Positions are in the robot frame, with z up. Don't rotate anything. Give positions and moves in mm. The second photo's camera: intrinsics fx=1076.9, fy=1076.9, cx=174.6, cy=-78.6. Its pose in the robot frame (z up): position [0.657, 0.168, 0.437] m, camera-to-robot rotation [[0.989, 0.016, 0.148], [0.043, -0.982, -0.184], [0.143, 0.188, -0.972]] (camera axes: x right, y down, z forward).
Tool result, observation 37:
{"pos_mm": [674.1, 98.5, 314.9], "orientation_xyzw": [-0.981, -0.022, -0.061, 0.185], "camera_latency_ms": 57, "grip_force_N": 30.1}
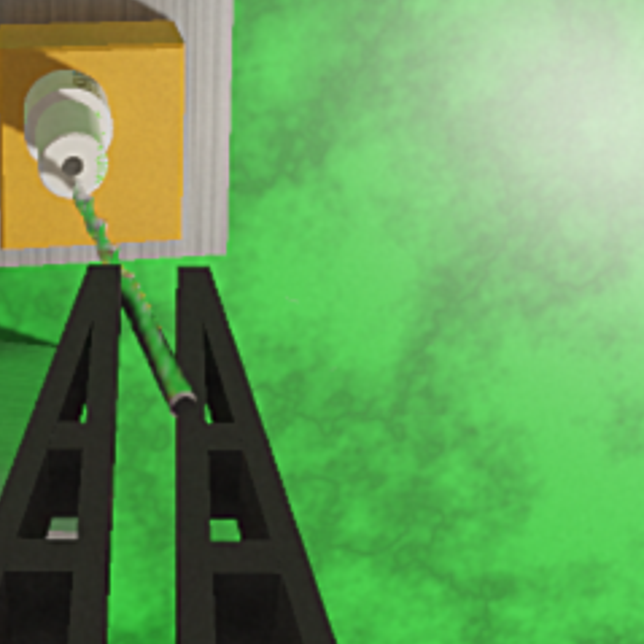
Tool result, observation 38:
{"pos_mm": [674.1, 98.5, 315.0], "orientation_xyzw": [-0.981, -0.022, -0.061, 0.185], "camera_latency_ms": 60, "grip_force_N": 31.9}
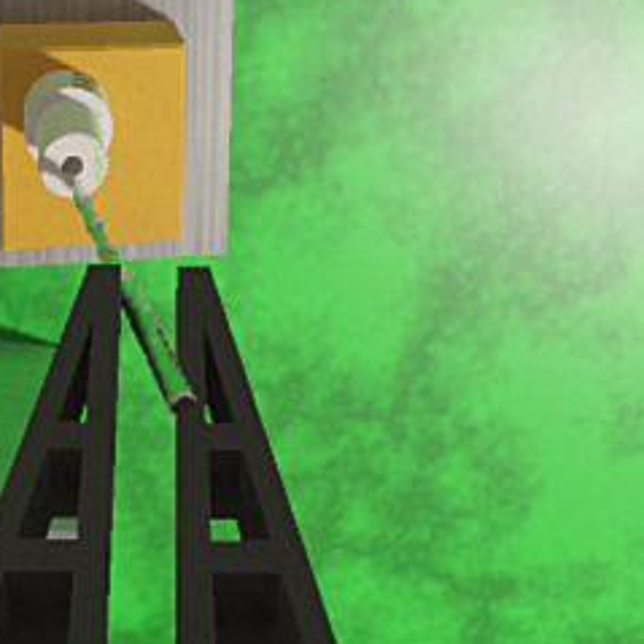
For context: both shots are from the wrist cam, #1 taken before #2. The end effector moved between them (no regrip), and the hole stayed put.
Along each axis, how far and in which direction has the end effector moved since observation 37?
[0.0, 0.0, 0.1]
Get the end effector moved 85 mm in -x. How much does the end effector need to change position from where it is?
[-85.0, 0.0, 0.0]
